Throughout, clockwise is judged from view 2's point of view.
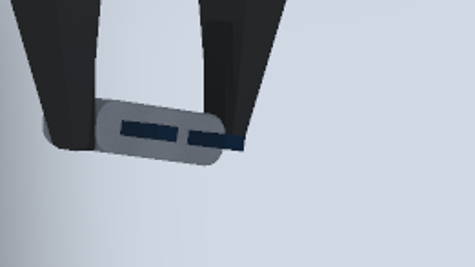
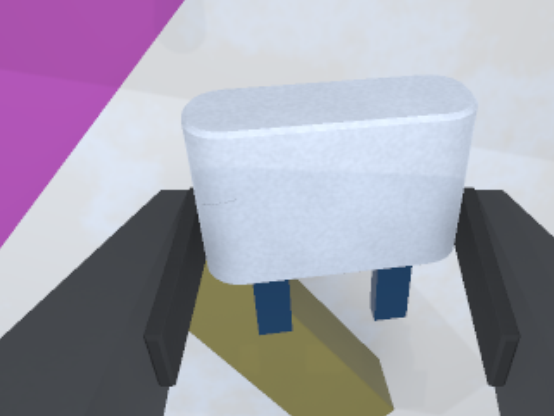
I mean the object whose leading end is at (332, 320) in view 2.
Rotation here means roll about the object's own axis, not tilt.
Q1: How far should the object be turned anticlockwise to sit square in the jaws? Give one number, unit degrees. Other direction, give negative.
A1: -9
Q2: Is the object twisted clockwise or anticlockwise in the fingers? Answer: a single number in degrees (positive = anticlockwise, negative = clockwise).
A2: 9
